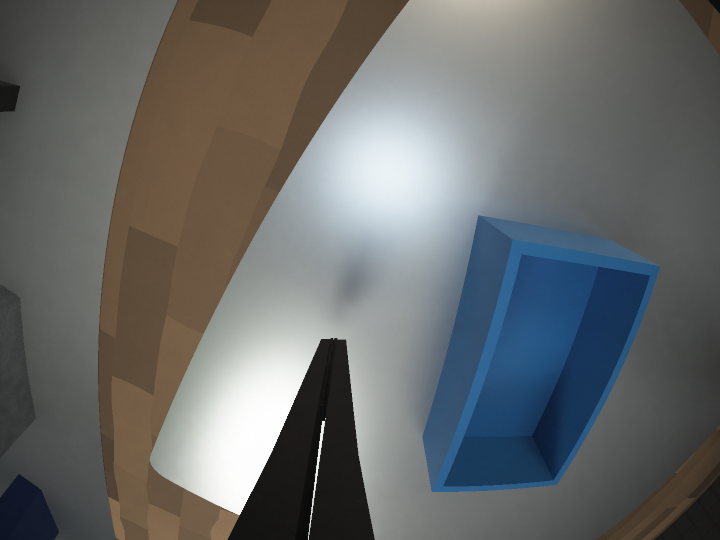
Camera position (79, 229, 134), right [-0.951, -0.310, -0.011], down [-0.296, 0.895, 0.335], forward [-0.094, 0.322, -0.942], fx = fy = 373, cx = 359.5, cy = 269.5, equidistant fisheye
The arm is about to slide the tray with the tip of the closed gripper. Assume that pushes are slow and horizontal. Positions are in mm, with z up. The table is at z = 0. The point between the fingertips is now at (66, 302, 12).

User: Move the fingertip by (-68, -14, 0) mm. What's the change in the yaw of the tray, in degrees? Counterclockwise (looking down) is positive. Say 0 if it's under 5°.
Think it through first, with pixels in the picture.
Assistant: The push goes from (334, 345) to (503, 358).
In the picture, it goes mostly right.
The center of mass is at (526, 364).
The push's line passes through the center of mass.
Pushing right, through the center of mass, slides it with almost no turn.
Answer: 0
